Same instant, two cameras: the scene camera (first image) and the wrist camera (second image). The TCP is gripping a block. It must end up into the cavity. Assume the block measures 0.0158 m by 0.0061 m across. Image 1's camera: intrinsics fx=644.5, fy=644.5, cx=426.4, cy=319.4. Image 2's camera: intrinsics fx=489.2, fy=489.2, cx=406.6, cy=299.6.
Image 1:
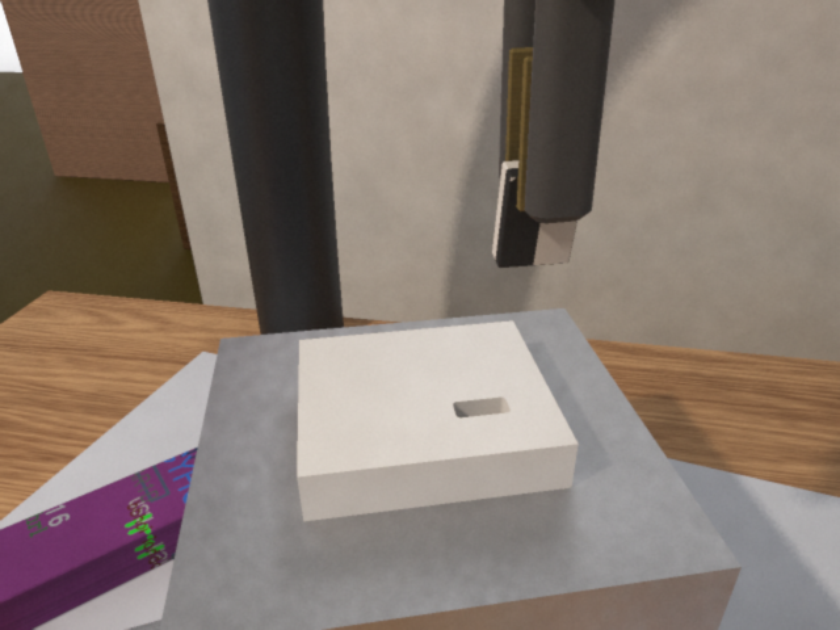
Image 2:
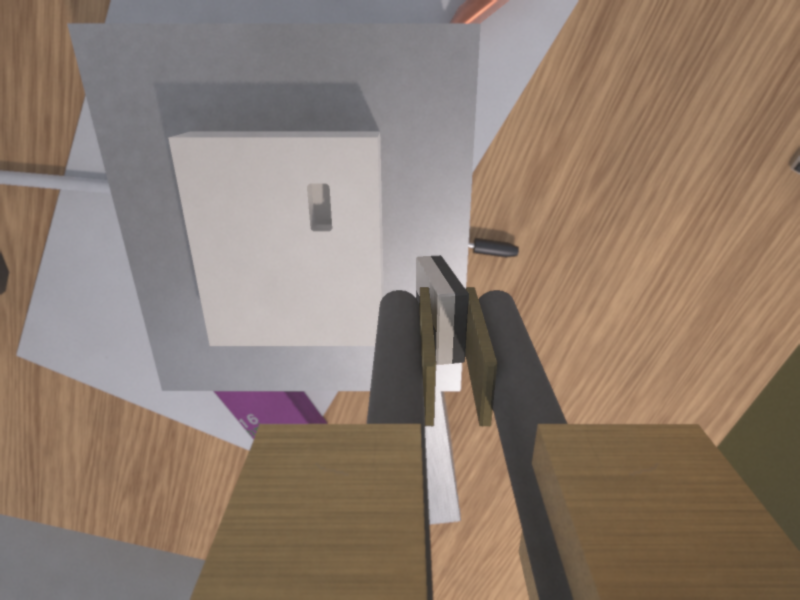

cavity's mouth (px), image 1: (481, 407)
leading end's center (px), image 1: (530, 258)
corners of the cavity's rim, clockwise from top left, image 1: (451, 402), (504, 396), (511, 412), (456, 418)
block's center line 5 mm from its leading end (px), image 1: (533, 239)
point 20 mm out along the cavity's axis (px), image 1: (483, 356)
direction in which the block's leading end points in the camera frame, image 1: [-0.03, 0.75, 0.66]
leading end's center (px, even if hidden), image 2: (428, 286)
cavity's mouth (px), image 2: (319, 208)
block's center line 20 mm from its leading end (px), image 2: (449, 325)
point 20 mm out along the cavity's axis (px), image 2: (310, 223)
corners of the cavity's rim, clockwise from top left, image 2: (306, 183), (329, 183), (332, 231), (310, 231)
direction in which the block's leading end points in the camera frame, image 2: [-0.18, -0.41, 0.89]
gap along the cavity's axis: 70.8 mm
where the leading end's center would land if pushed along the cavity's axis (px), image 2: (420, 209)
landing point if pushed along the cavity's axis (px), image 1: (510, 491)

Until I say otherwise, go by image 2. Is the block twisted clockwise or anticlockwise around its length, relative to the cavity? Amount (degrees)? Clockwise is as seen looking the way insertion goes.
0°

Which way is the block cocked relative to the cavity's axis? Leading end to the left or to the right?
left

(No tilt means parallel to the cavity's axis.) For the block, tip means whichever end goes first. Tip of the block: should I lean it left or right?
Right.

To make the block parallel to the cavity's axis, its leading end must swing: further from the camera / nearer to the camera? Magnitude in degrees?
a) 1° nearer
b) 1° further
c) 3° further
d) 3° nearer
d

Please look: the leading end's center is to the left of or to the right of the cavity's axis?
right

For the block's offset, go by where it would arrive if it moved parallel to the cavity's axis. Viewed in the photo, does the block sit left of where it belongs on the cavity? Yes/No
No

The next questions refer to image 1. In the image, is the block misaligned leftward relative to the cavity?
No
